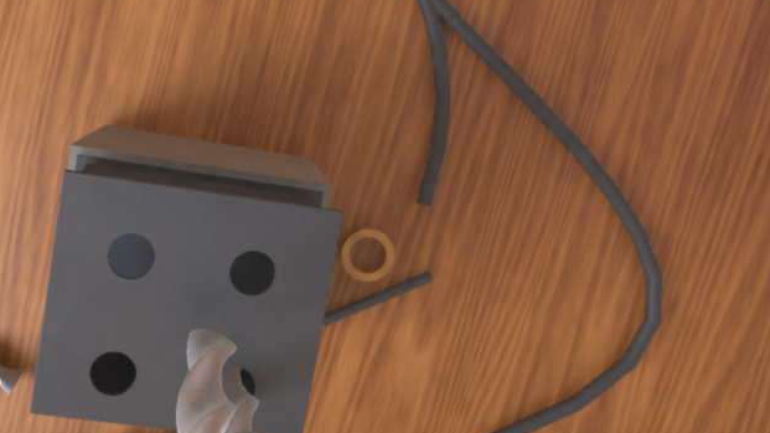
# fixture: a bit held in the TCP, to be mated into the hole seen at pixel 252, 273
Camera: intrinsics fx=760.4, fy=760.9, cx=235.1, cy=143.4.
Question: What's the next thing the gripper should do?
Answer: Swing the bit's back end 5° right, pivoting on its leading end. Shift the bit 15 mm right and 10 mm towards the camera. Then guide it straight in.
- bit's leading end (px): (212, 341)
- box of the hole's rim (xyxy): [229, 250, 275, 295]
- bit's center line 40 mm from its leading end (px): (204, 420)
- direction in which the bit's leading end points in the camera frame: [0.01, -0.15, 0.99]
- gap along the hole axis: 16 mm
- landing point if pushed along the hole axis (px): (209, 320)
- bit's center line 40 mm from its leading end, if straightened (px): (222, 415)
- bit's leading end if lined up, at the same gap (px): (259, 290)
